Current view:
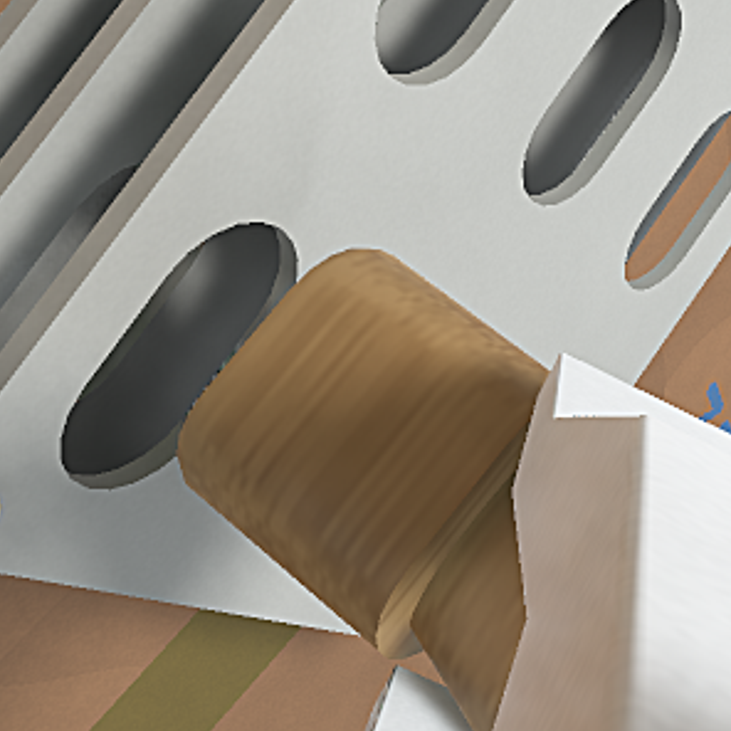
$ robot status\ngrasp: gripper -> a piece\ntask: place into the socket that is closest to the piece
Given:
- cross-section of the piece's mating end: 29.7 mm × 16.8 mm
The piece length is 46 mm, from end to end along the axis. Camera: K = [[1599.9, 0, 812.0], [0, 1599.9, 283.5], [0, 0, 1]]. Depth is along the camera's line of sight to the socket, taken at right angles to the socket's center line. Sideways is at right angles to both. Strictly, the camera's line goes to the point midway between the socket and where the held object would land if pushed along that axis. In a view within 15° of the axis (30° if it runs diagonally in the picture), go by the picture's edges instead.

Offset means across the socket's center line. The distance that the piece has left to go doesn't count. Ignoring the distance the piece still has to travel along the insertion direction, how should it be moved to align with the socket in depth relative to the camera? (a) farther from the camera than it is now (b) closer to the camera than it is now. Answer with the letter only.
a

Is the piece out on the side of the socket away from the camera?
No

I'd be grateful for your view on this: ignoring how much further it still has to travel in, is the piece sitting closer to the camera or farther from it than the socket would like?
closer

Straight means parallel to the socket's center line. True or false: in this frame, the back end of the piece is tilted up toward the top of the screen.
False

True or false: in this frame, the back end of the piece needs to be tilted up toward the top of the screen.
True

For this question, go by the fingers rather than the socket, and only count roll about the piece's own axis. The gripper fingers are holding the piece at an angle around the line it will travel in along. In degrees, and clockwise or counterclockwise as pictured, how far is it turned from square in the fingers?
21 degrees, clockwise

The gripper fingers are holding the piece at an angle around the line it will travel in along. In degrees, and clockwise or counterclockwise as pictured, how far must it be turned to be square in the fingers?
21 degrees, counterclockwise

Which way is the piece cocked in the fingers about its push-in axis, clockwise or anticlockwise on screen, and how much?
clockwise, 21°

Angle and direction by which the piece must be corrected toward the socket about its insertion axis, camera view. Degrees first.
5° counterclockwise

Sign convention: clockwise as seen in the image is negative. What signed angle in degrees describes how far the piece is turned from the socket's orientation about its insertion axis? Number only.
-5

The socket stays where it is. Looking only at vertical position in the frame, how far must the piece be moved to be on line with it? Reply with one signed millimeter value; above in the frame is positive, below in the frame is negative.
-5.5 mm
